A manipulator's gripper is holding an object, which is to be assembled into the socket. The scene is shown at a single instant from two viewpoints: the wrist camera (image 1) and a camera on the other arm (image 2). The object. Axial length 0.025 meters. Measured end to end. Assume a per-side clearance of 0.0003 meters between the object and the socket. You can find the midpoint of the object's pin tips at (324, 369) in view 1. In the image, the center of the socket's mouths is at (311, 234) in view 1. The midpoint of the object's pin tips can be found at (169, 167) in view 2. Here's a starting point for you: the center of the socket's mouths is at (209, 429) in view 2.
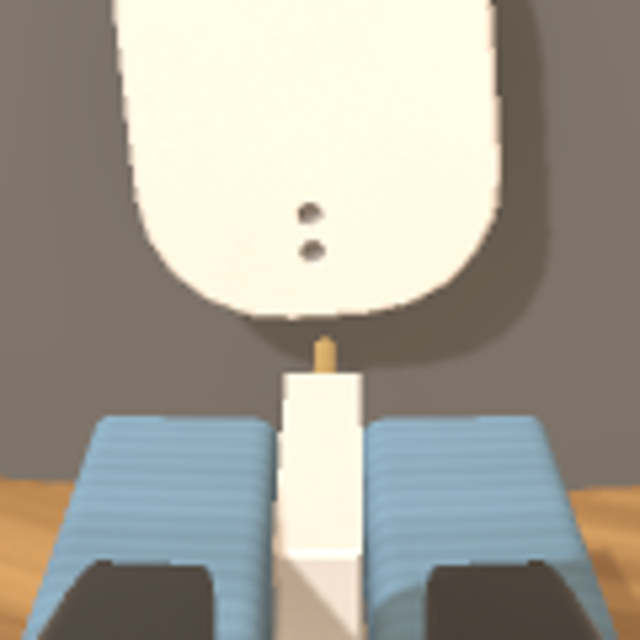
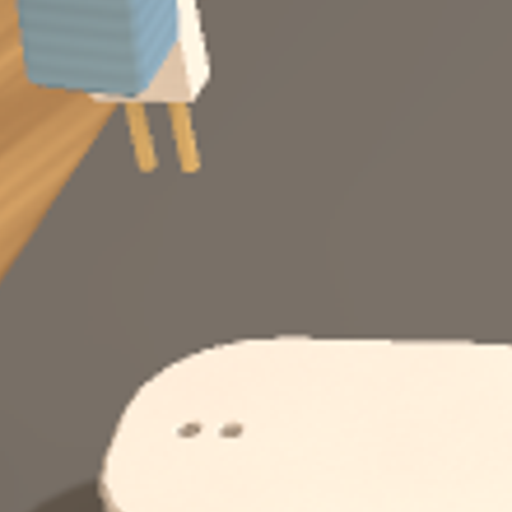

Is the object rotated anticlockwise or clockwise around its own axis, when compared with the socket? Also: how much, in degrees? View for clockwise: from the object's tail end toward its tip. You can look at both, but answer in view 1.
clockwise, 5°
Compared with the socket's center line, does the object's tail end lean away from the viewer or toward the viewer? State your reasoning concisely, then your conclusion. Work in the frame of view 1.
Tip at (324, 369)
20 mm back along its center line: (319, 550)
If it were straight, that would be at (323, 533)
The difference has a component of 17.3 px away from the viewer
At about 14.66 px/mm, that's 17.3 / 14.66 = 1.2 mm
Its tail end leans asin(1.2 / 20) = 3° that way, so its tip points toward the viewer
Answer: away
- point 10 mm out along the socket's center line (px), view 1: (309, 280)
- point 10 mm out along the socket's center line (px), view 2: (193, 332)
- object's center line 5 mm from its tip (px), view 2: (157, 111)
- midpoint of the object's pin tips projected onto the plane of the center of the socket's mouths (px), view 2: (212, 438)
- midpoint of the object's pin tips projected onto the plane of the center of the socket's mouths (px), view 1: (326, 227)
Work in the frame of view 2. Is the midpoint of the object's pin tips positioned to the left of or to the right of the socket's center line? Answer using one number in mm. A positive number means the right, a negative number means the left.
+0.2
